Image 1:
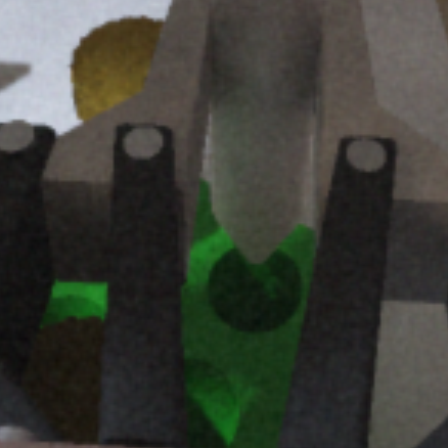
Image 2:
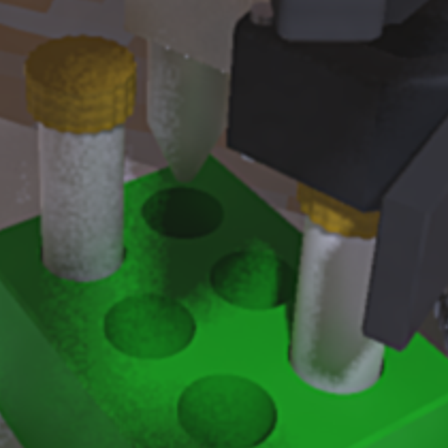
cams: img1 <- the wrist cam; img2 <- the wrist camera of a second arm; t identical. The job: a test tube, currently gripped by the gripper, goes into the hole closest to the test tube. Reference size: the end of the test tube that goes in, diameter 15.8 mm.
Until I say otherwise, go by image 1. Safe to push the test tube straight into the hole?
Yes. It's lined up and straight, so slide it straight in.
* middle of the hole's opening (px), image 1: [255, 286]
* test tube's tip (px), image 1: [256, 253]
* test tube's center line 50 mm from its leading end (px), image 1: [265, 36]
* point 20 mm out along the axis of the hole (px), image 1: [257, 211]
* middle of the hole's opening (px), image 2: [182, 212]
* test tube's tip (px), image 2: [184, 176]
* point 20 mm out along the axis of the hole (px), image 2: [186, 131]
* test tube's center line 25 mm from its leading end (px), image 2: [189, 70]
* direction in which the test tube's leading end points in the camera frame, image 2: [0.00, 0.85, 0.53]
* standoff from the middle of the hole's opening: 9 mm
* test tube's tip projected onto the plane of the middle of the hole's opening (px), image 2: [183, 212]
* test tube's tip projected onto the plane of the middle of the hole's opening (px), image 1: [255, 286]
